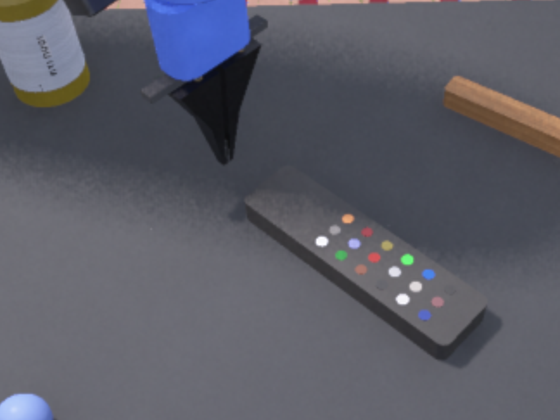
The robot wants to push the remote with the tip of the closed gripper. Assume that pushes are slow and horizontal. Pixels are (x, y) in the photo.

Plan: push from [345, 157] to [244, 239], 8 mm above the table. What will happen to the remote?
It slides, and turns counterclockwise by about 35° (seen from above).
